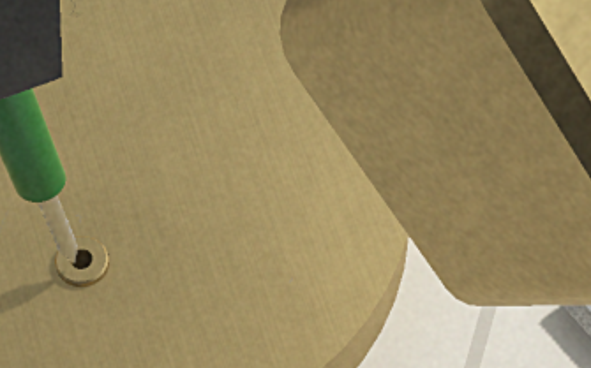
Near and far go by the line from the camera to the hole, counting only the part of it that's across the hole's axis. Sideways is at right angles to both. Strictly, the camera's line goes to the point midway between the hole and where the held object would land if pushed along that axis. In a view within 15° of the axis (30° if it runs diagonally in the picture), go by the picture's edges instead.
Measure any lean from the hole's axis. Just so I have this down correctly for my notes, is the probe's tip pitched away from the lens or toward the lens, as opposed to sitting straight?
Toward
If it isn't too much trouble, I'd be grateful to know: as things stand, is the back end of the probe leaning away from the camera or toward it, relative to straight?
Away
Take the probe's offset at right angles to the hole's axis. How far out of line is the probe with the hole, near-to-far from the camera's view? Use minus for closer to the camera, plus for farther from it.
-1.2 mm
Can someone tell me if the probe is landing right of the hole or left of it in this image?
It's landing left of it.
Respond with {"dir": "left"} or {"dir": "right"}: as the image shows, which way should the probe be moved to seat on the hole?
{"dir": "right"}
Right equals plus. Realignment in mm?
1.5 mm
